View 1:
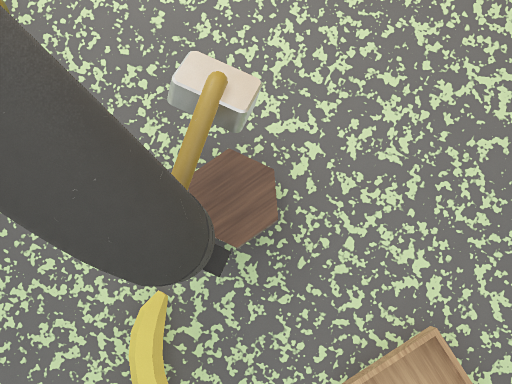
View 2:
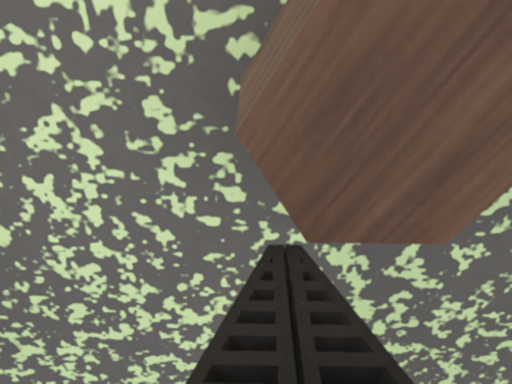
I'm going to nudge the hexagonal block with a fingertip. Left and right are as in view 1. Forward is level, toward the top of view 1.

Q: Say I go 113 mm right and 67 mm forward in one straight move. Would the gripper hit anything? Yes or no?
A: Yes
